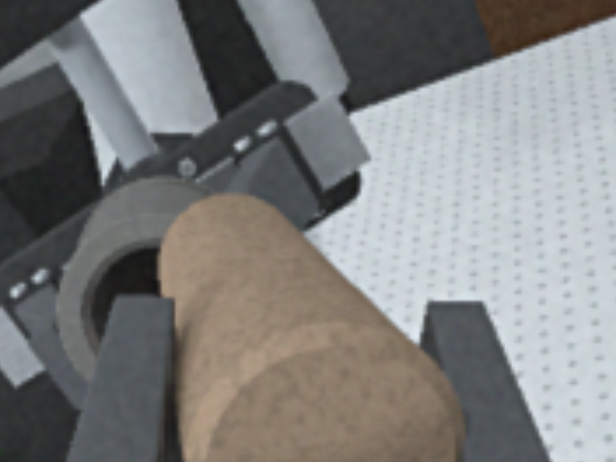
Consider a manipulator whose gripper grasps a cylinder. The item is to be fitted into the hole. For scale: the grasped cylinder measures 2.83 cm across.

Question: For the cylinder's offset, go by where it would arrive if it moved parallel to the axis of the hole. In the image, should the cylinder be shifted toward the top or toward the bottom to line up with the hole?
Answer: Toward the bottom
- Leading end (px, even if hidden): [230, 264]
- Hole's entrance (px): [160, 315]
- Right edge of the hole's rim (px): [228, 314]
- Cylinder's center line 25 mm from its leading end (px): [245, 294]
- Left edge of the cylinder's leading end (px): [167, 266]
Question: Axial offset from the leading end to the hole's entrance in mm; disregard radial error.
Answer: Can't tell exactly at this size: about 0 to 16 mm. A closer look would help.
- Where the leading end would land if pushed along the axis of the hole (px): [227, 252]
